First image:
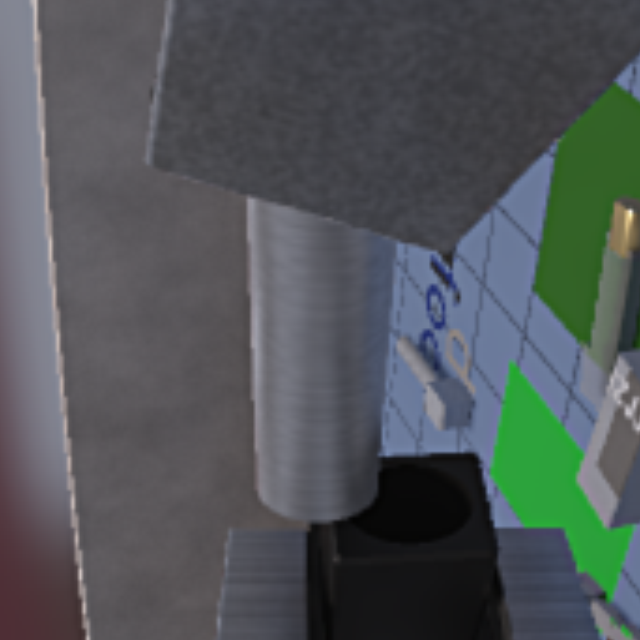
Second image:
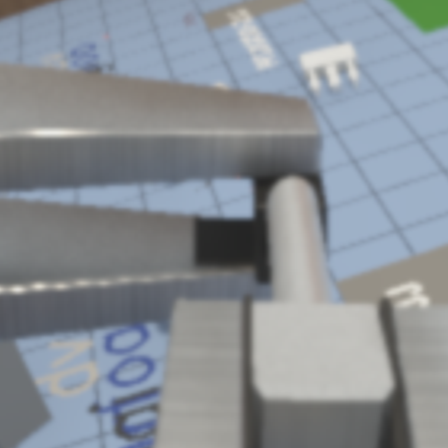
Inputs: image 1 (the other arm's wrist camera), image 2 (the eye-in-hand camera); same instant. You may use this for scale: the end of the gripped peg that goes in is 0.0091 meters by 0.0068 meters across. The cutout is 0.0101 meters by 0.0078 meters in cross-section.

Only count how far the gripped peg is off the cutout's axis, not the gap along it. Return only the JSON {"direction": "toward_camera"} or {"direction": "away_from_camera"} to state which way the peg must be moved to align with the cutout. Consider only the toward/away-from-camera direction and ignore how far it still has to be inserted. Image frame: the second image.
{"direction": "away_from_camera"}

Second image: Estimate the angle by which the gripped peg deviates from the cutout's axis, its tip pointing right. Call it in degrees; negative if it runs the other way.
-0.1

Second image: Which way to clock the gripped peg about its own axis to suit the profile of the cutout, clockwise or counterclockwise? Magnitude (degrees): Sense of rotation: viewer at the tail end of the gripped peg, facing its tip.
Counterclockwise, 3.6°

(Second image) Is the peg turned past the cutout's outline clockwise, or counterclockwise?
clockwise

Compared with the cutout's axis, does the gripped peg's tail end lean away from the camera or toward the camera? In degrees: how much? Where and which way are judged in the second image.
Toward, 0.6°

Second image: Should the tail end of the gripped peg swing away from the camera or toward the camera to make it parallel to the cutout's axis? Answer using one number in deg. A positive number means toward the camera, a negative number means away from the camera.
-0.6

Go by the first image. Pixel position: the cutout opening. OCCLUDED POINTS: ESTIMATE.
(409,503)

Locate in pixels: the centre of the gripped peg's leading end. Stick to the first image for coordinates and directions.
(317,490)

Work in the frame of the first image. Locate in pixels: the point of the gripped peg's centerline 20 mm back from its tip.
(321,294)

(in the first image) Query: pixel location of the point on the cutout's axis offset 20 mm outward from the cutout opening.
(434,314)

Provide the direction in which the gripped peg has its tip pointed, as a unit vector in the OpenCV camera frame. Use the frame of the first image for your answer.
[0.01, 0.67, 0.74]

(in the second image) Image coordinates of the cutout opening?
(291,245)

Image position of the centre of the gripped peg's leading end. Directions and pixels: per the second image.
(291,206)

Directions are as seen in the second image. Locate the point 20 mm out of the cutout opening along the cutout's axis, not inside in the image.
(299,320)

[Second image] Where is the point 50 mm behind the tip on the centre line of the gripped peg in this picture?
(317,429)

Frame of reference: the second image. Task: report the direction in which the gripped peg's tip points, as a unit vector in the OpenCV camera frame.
[0.02, -0.46, 0.89]

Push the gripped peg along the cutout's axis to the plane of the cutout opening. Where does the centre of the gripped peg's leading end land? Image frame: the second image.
(291,199)

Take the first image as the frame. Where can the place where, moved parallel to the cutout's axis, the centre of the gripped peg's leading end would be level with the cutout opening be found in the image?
(316,507)

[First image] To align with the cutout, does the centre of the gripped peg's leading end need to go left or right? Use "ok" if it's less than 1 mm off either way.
Right
